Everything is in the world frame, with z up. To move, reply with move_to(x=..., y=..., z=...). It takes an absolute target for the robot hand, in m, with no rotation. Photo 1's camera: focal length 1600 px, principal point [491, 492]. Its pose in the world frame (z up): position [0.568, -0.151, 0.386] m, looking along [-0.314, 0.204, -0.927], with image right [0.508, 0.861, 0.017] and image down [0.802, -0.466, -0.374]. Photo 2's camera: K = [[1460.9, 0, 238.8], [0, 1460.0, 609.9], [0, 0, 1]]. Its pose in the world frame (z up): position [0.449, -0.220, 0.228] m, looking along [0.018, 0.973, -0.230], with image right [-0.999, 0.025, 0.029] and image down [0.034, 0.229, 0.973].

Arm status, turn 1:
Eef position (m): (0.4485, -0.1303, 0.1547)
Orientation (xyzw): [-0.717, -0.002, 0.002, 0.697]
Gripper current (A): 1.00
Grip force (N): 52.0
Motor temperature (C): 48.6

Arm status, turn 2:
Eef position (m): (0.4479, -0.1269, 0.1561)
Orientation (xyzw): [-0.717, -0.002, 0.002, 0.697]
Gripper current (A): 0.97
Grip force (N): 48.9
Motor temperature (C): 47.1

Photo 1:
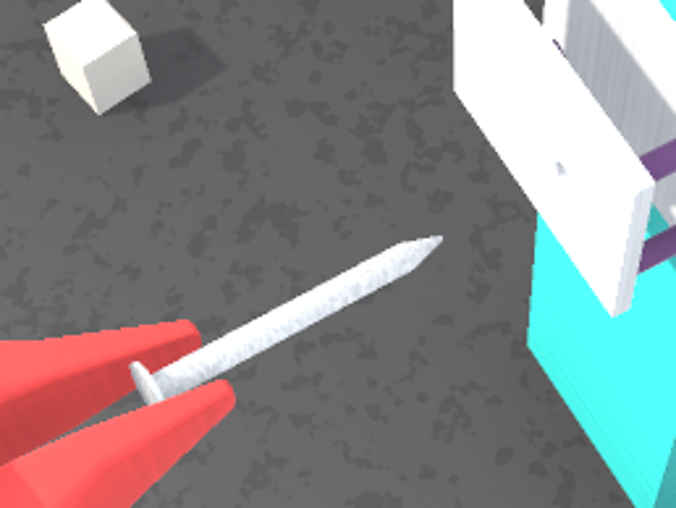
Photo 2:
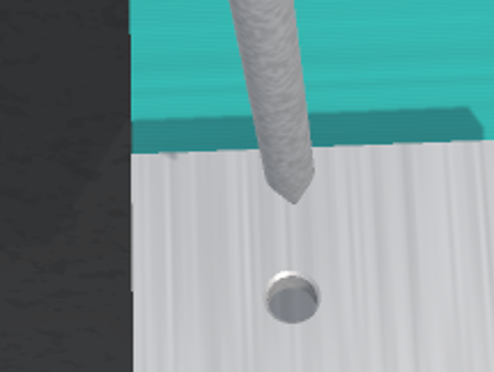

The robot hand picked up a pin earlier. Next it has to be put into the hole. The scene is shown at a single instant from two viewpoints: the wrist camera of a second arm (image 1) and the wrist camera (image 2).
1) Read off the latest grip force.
48.9 N
